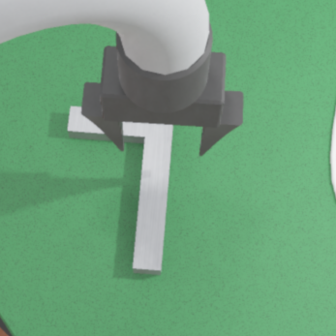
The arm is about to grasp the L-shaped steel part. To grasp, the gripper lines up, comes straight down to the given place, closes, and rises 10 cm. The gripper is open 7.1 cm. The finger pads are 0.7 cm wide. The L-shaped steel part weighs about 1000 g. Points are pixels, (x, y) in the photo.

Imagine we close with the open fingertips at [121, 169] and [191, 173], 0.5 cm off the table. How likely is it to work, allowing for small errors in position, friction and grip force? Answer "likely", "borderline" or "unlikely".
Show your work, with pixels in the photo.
Way in: clear.
The fingers overlap it by 1.6 cm from their tips.
Width at the pads: 2.6 cm
Once gripped, the pads press on it head-on.
Weight: about 1000 g
Center of mass: [138, 169], 1.6 cm horizontally from the middle of where it's gripped
The pads can hold that.
Answer: likely
